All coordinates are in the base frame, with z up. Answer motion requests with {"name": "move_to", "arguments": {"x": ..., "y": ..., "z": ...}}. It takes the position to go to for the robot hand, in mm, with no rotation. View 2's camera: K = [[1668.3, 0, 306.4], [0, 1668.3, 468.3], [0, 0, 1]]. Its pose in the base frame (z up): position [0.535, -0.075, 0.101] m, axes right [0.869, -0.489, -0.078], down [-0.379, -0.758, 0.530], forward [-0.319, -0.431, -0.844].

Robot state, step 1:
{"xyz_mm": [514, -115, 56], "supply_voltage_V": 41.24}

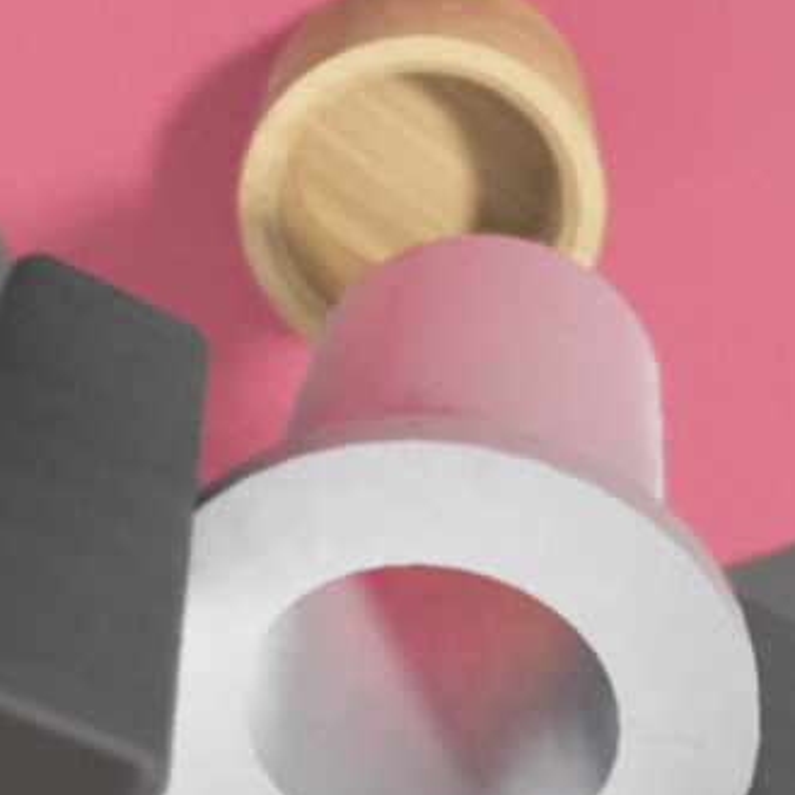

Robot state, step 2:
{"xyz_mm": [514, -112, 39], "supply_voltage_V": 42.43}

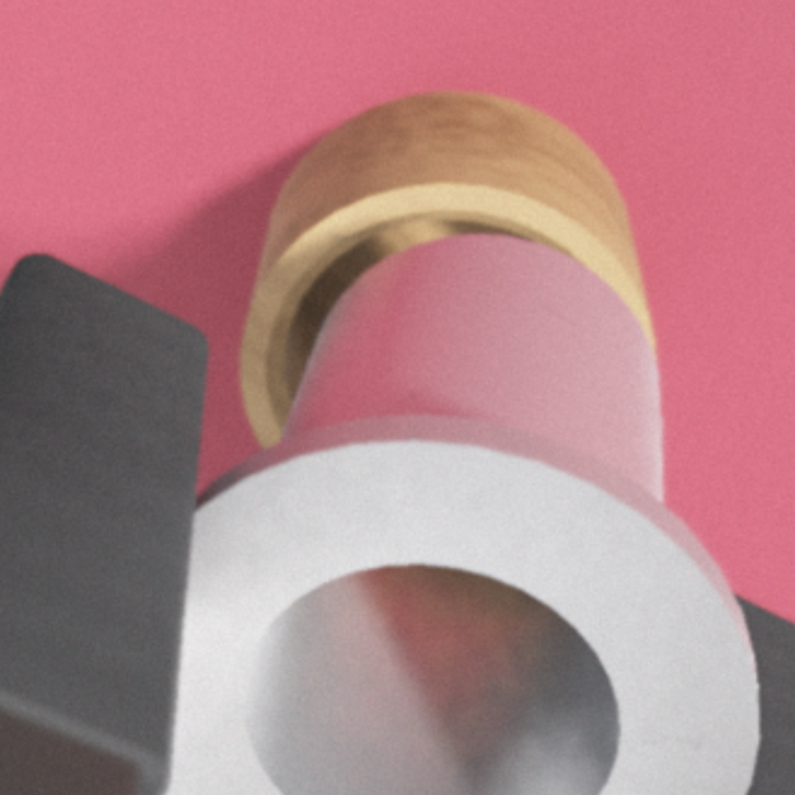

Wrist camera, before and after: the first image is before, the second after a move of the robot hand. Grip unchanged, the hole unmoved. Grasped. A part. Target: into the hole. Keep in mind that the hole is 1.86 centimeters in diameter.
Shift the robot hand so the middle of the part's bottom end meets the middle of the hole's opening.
{"name": "move_to", "arguments": {"x": 511, "y": -114, "z": 31}}
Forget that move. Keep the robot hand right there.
{"name": "move_to", "arguments": {"x": 514, "y": -112, "z": 39}}
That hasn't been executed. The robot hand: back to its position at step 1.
{"name": "move_to", "arguments": {"x": 514, "y": -115, "z": 56}}
